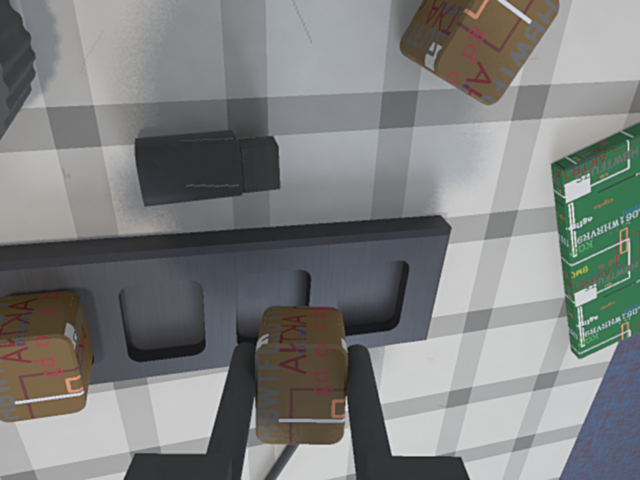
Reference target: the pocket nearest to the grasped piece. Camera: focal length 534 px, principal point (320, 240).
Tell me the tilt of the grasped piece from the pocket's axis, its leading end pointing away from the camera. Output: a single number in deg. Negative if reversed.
+17

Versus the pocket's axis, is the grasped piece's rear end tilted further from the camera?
No

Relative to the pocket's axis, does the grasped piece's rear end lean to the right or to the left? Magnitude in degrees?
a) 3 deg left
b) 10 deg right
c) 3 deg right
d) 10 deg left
d

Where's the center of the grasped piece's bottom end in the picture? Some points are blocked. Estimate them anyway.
(301, 350)

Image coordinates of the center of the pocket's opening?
(273, 310)

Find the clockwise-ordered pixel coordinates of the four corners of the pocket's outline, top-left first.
(235, 275), (312, 268), (306, 341), (236, 350)

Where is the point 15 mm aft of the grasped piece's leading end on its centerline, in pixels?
(301, 379)

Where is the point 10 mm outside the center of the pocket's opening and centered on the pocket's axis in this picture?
(279, 331)

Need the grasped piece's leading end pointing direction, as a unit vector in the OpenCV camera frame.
[-0.02, -0.30, 0.95]

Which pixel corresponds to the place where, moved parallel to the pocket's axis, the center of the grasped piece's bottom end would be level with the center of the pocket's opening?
(287, 307)

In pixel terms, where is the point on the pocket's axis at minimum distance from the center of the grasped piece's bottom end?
(286, 354)
